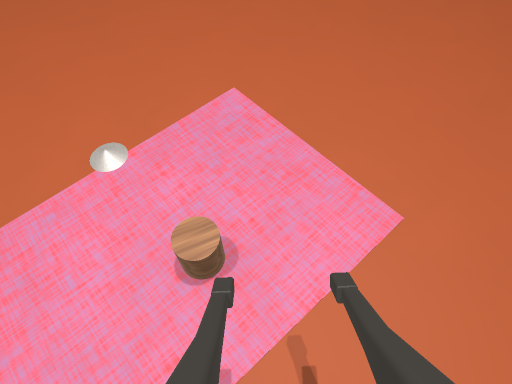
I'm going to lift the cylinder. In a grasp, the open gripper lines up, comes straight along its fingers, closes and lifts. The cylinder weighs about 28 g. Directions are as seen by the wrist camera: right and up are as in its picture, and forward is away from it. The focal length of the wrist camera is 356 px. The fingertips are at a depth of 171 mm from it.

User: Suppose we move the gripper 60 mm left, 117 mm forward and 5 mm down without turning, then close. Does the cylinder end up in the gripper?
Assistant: Yes.
